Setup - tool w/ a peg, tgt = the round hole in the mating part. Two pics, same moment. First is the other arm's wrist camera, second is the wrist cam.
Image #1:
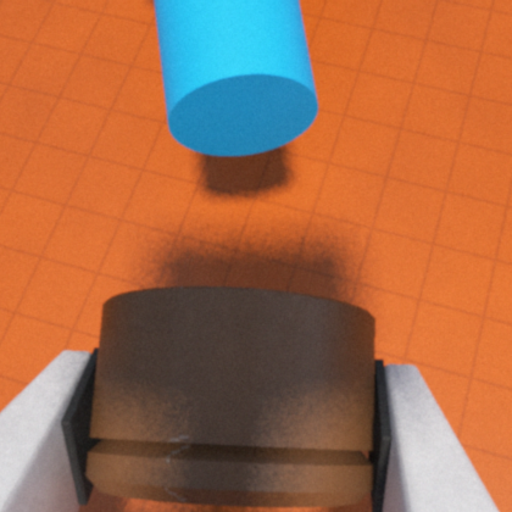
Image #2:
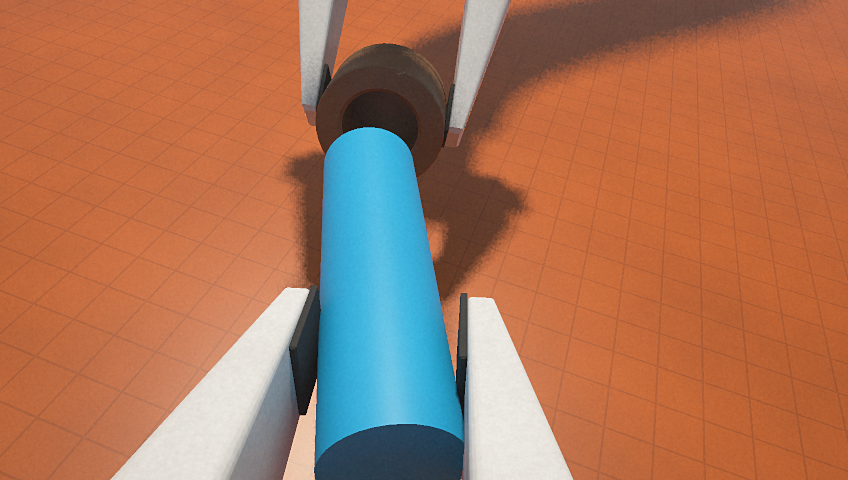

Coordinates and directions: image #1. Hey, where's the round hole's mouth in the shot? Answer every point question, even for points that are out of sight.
[240, 314]

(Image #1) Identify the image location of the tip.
[243, 119]

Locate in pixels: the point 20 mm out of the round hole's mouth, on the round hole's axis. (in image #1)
[247, 178]

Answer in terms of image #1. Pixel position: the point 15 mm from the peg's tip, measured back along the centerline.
[230, 31]

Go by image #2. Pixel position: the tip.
[369, 167]

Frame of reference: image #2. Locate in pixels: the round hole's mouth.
[379, 129]

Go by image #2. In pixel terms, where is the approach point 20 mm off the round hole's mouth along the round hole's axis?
[369, 159]

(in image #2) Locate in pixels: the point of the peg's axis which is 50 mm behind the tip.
[381, 317]

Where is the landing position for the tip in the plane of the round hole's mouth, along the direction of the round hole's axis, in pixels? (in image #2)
[383, 123]

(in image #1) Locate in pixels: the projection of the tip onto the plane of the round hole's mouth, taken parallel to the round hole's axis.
[232, 311]

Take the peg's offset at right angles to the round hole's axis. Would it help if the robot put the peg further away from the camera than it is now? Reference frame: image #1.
Yes

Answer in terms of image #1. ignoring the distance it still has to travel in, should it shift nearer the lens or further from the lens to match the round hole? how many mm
further from the lens, 2.0 mm

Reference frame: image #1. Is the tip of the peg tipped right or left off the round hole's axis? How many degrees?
Right, 10°

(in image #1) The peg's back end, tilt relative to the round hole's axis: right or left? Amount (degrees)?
Left, 10°

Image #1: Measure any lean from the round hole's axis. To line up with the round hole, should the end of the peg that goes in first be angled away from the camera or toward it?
away

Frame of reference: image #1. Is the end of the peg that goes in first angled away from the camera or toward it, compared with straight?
toward

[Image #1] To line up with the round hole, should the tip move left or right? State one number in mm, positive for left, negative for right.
-1.1

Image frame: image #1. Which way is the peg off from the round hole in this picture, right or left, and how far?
Left, 1.1 mm

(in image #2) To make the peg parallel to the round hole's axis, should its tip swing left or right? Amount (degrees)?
Right, 12°

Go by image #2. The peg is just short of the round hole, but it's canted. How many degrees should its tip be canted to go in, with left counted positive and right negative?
-12°
